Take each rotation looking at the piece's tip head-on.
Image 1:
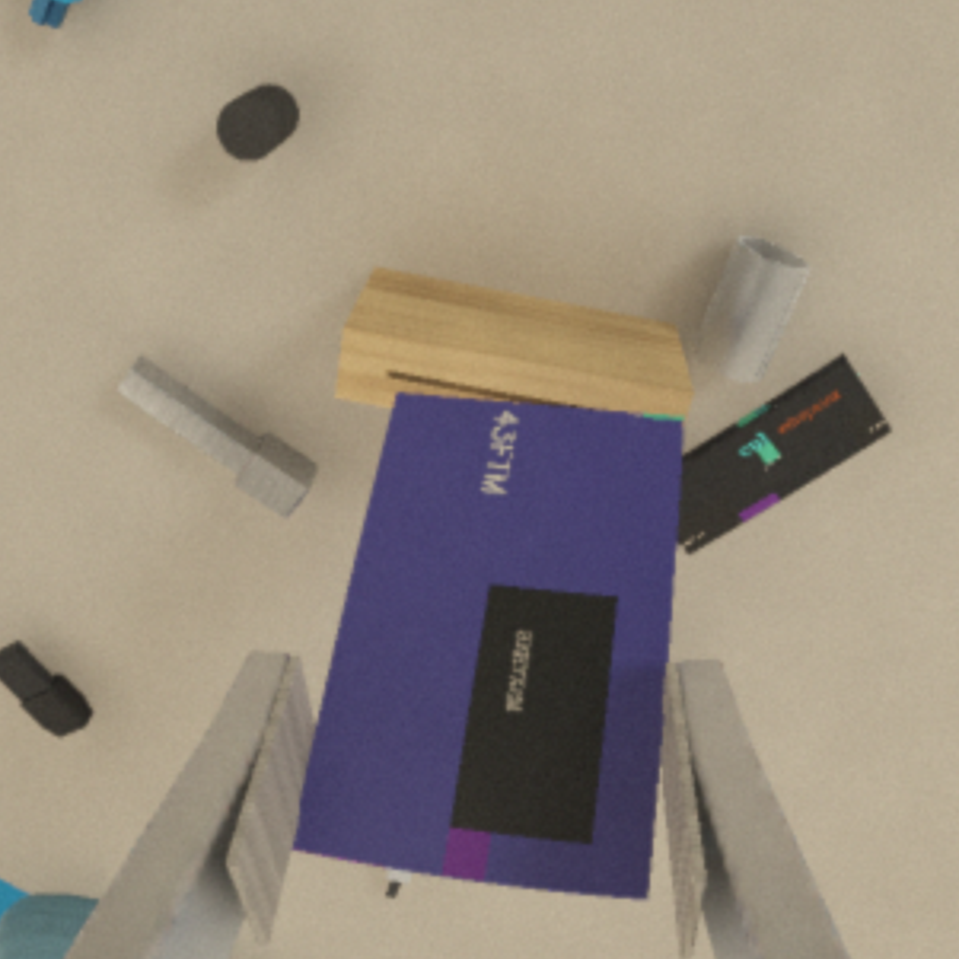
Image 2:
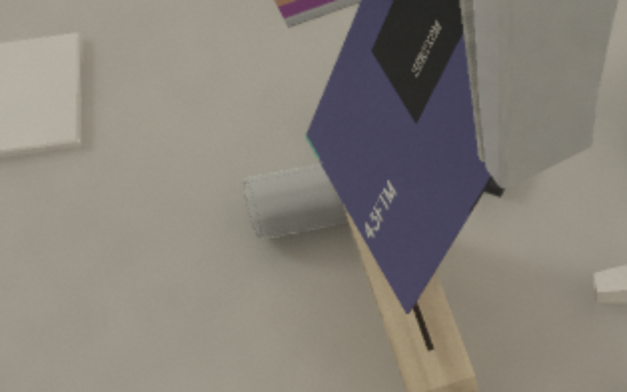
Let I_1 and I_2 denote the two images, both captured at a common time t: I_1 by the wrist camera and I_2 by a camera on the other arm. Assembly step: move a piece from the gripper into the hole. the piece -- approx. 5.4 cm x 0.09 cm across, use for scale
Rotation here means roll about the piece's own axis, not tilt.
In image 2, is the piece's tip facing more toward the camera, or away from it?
Away
